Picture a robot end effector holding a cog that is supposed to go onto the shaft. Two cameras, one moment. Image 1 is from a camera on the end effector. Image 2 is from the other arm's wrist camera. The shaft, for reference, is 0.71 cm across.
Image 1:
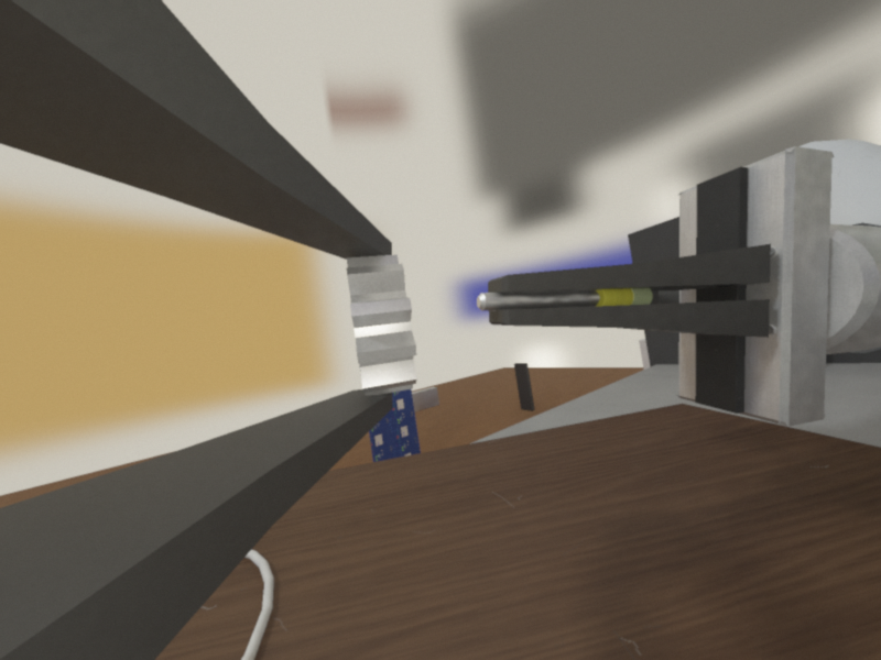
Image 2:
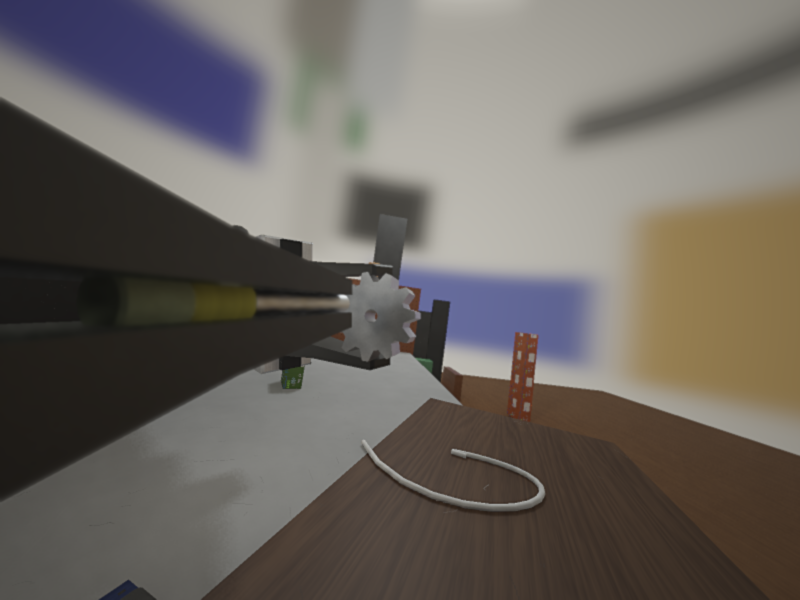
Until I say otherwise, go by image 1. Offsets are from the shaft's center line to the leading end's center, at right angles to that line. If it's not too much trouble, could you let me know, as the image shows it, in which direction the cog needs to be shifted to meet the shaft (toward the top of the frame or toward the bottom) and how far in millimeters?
Toward the top of the frame, 6.7 mm
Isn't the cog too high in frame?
No
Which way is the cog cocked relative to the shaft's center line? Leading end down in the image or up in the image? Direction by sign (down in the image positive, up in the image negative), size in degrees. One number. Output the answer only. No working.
-4
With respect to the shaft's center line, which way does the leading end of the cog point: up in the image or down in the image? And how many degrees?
up, 4°
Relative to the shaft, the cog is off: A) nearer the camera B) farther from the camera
B
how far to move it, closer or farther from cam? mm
closer, 1.8 mm
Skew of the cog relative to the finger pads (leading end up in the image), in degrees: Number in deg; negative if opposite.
+7
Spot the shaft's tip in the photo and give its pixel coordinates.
(478, 302)
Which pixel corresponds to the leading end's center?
(403, 322)
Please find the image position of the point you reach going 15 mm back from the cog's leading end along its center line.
(362, 327)
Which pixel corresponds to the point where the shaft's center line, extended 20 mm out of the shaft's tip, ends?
(428, 303)
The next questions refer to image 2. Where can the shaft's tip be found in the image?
(343, 303)
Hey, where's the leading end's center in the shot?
(370, 315)
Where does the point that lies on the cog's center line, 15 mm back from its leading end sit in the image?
(379, 316)
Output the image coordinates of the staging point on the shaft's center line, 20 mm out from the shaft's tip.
(361, 303)
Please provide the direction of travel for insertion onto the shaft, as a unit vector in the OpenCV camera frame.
[-0.24, -0.02, -0.97]
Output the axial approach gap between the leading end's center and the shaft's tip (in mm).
29.5 mm
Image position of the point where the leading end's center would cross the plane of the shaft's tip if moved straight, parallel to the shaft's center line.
(347, 318)
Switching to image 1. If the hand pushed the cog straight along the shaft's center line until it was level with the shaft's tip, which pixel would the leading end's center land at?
(477, 319)
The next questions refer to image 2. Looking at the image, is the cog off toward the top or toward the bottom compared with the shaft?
It's off toward the bottom of the image.
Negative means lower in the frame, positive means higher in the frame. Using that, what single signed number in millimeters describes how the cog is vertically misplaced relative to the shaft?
-6.8 mm
